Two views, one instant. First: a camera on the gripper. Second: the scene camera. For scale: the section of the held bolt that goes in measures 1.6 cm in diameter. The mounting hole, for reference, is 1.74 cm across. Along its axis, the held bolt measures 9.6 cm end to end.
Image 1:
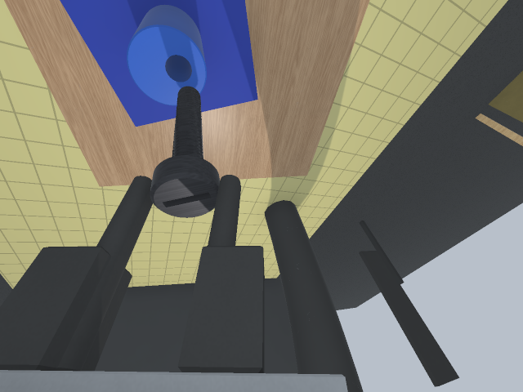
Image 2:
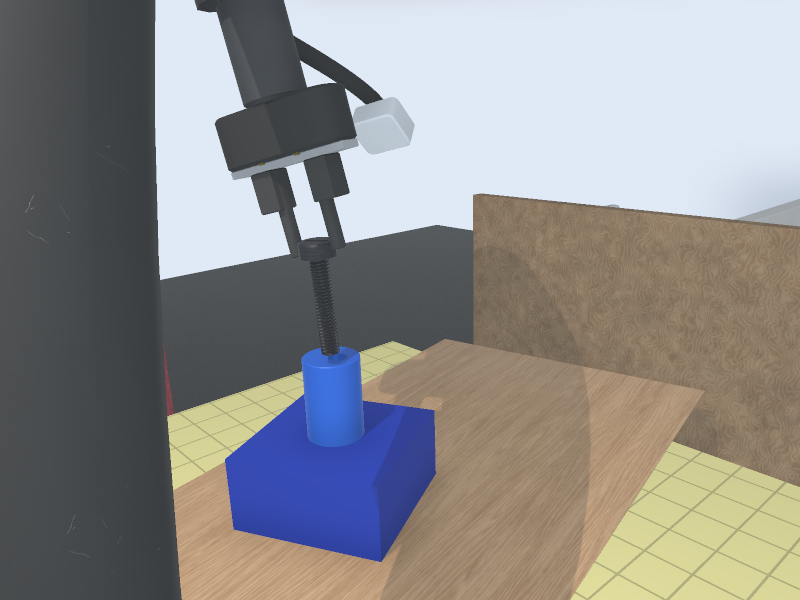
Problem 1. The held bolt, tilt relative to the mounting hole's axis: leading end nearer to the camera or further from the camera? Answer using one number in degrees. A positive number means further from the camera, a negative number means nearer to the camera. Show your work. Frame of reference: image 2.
If it were straight, the held bolt would be seen about 69° from end-on
It's seen about 68° from end-on
Its back end leans 69 - 68 = 1° nearer to the camera, so its leading end points further from the camera
=> +1

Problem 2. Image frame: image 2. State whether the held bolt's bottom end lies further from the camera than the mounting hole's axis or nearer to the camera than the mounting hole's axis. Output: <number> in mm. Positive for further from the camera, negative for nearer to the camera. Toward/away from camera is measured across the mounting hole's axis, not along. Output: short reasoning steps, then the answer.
Image 2: leading end at (330, 352), mounting hole at (337, 357)
Image 1: leading end at (189, 96), mounting hole at (178, 69)
Let g be the gap along the axis, d the offset away from image 2's camera, and s the offset to the right in image 2
s ≈ -5.6 mm
In image 2 it looks 4.5 mm out along the axis: 0.93 g + 0.36 d = 4.5
In image 1 it looks 8.0 mm across the axis (right is positive): -0.79 d + 0.62 s = 8.0
Solving: g = 10.5 mm, d = -14.5 mm
=> -14.5
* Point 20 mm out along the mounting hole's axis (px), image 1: (178, 80)
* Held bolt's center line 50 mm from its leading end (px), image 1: (188, 138)
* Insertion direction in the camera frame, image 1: [-0.22, -0.72, 0.66]
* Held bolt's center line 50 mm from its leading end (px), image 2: (323, 295)
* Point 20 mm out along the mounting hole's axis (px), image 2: (336, 335)
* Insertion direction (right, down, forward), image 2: [0.03, 0.96, 0.29]
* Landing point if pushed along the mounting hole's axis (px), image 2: (331, 364)
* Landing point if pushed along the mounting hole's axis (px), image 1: (189, 90)
